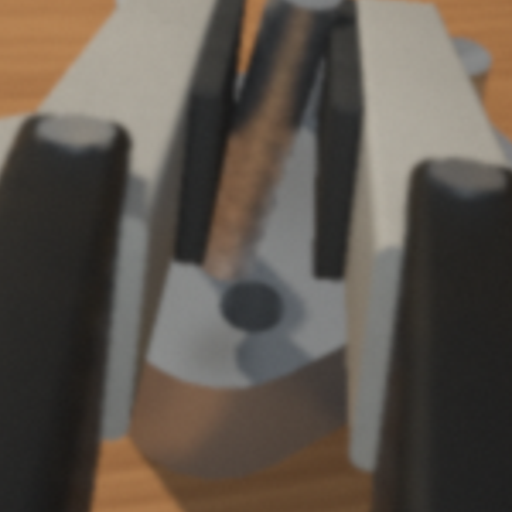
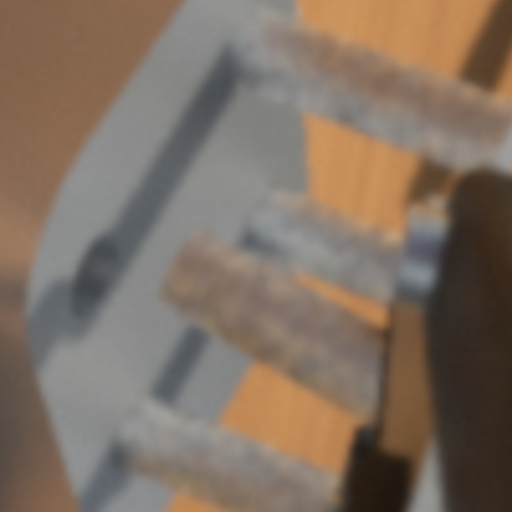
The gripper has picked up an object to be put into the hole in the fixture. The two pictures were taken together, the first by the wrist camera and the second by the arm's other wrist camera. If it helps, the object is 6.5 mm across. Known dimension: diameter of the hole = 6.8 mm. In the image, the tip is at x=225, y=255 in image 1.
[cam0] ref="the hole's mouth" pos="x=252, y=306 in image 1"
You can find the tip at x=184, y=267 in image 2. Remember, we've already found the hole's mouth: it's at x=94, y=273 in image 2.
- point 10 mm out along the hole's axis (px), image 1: x=260, y=233
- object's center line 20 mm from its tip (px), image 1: x=272, y=101
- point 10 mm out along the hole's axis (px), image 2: x=215, y=322
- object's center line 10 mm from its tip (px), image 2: x=302, y=334
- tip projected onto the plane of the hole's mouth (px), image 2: x=102, y=233
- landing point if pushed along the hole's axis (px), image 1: x=220, y=304
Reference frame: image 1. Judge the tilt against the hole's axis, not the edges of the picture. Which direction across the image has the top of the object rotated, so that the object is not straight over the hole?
Right
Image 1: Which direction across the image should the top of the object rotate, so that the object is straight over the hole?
Left
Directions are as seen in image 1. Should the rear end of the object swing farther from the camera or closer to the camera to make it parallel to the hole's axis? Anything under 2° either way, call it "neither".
neither
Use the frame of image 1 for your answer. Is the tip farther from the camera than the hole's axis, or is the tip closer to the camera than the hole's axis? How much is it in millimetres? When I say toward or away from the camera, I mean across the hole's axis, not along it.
0.2 mm closer
